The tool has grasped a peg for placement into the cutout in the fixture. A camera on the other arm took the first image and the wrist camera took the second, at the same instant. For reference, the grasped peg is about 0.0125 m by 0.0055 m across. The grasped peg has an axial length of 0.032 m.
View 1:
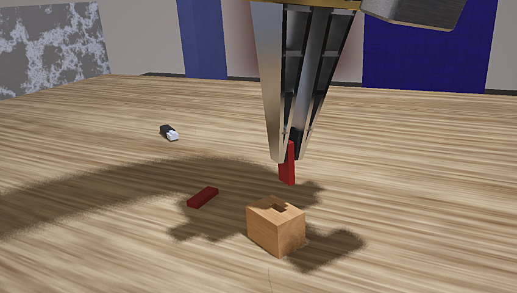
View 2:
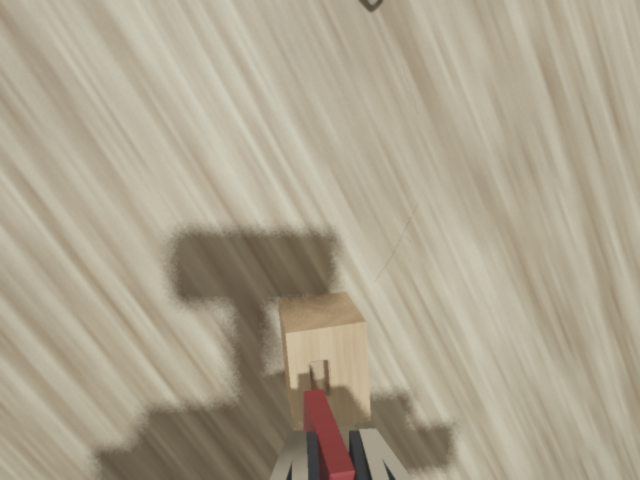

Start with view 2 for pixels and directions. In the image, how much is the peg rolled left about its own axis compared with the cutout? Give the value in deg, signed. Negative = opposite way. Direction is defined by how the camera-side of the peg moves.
-5
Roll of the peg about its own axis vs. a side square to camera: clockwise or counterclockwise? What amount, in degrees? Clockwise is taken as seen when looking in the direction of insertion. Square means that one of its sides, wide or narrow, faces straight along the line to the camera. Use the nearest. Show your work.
Across its tip, its midline runs from [304, 410] to [321, 408]
Square to the camera, that would run from [305, 412] to [320, 406]
So it's rolled about 16° clockwise
=> clockwise, 16°
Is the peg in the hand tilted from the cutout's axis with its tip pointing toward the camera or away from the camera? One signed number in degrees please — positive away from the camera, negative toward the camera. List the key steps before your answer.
Tip at [313, 409]
20 mm back along its center line: [329, 459]
If it were straight, that would be at [327, 462]
The difference has a component of 1.8 px toward the camera
At about 3.56 px/mm, that's 1.8 / 3.56 = 0.5 mm
Its back end leans asin(0.5 / 20) = 1° that way, so its tip points away from the camera
=> 1
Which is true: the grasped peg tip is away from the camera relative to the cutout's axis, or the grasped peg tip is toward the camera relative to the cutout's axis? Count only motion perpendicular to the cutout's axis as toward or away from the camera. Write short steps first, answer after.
View 2: tip at [313, 409], cutout at [320, 380]
View 1: tip at [286, 181], cutout at [278, 207]
Let g be the gap along the axis, d the offset away from view 2's camera, and s the offset to the right in view 2
s ≈ -4.5 mm
In view 2 it looks 6.6 mm out along the axis: 0.55 g + 0.83 d + 0.02 s = 6.6
In view 1 it looks 17.5 mm out along the axis: 0.86 g + 0.33 d - 0.38 s = 17.5
Solving: g = 20.5 mm, d = -5.5 mm
=> toward
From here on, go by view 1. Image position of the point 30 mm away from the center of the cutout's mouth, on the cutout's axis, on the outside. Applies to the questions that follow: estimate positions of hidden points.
[276, 169]
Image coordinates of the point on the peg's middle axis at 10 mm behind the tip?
[286, 169]
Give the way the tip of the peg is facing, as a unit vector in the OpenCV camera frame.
[0.06, 0.91, 0.40]
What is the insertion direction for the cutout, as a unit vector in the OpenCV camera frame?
[0.06, 0.93, 0.36]
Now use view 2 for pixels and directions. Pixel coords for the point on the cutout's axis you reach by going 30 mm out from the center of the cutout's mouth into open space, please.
[341, 444]
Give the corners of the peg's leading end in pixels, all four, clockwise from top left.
[304, 391], [321, 389], [321, 427], [304, 429]
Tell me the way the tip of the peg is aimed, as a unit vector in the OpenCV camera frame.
[-0.20, -0.21, 0.96]
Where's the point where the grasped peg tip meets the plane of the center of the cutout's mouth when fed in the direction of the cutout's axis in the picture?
[302, 370]
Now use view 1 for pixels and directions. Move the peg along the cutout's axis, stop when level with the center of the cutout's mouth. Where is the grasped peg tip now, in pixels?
[287, 207]
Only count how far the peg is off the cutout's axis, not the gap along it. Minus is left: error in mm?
7.0 mm
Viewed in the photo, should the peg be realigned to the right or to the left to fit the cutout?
Left
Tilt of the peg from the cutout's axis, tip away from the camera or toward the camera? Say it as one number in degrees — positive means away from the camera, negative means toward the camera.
2
